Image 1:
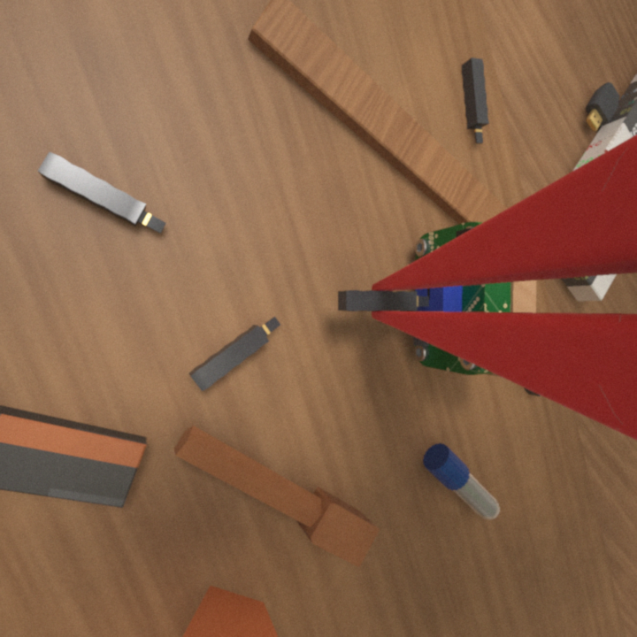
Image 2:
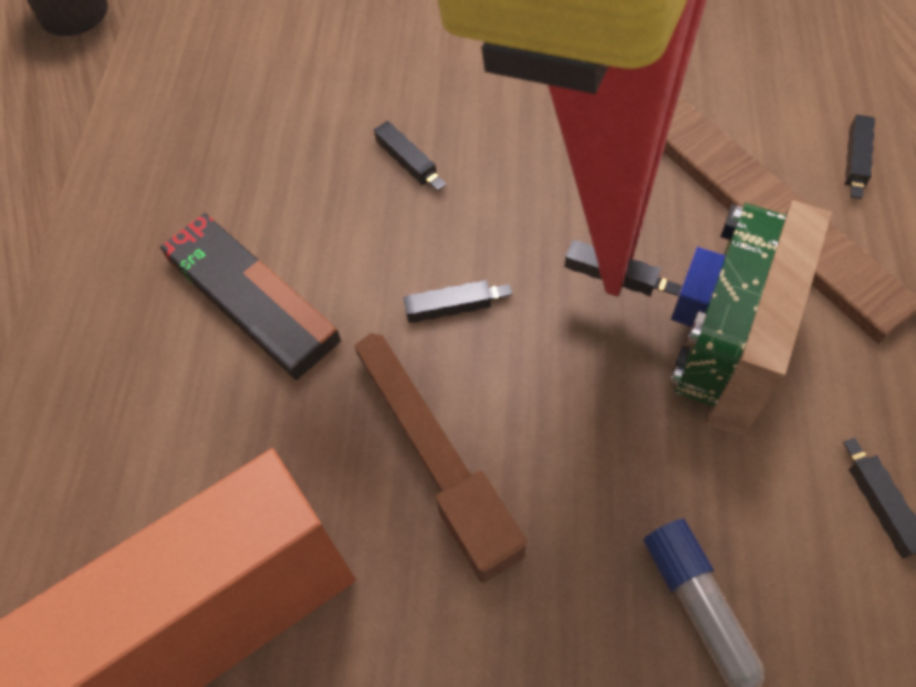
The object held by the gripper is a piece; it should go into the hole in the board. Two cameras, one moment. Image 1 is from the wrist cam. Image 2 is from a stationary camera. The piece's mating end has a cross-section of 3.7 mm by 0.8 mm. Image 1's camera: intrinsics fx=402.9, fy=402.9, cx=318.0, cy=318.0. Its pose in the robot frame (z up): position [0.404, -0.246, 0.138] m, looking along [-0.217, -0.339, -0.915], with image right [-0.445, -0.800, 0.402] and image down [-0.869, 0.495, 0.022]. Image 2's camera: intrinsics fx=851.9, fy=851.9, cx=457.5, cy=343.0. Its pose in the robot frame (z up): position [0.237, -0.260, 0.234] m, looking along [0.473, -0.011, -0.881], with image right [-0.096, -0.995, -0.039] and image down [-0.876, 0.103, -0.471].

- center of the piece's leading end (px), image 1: (428,301)
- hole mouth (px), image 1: (428,293)
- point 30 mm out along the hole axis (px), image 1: (354,292)
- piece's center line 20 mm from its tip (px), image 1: (379,301)
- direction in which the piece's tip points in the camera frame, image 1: [0.92, -0.01, 0.40]
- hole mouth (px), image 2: (683,283)
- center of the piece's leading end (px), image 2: (680,290)
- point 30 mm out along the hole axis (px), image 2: (585,251)
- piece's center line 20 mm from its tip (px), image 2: (613,268)
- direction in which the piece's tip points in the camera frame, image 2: [0.92, 0.34, -0.22]
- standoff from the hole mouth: 0 mm
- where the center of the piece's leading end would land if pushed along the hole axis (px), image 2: (680,290)
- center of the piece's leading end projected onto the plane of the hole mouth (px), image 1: (428,301)
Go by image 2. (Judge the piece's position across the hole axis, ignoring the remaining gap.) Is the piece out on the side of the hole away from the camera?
No
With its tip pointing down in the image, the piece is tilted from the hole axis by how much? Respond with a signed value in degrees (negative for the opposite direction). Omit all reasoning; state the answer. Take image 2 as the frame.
0
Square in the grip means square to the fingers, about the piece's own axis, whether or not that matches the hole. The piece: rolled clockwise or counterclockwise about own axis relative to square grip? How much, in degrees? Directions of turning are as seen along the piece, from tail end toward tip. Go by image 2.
Hard to tell from this view: probably between 14 degrees clockwise and 16 degrees counterclockwise. I'd look again from closer, or from another side.
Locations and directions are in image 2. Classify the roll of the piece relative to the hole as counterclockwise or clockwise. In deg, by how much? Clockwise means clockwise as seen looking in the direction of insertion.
Unclear from this view: probably between 11 degrees clockwise and 19 degrees counterclockwise. A closer look or another angle would help.
